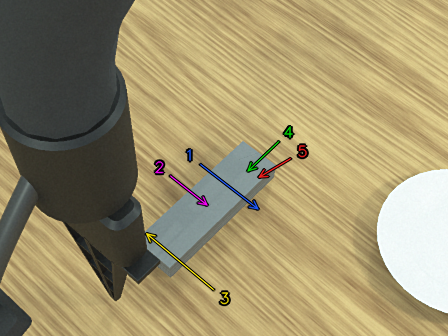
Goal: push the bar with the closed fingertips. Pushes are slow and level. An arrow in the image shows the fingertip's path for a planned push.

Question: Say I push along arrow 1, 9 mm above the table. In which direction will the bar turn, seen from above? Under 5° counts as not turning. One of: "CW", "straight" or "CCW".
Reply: CW
